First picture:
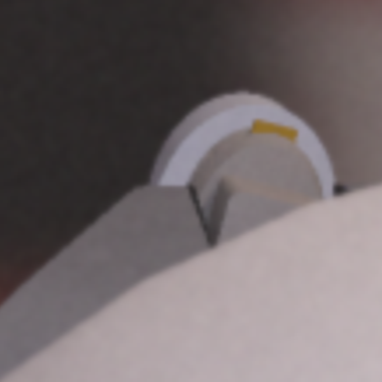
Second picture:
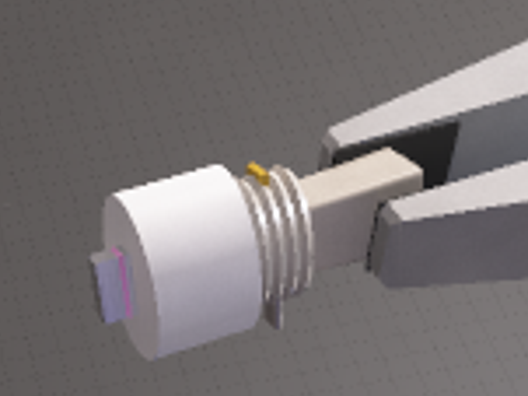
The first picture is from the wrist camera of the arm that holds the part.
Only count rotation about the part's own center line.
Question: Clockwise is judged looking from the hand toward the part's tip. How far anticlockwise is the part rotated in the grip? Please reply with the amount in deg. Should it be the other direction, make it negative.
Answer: -15
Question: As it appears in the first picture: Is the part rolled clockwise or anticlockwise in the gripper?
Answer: Clockwise
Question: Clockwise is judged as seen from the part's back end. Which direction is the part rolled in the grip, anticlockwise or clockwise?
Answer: Clockwise
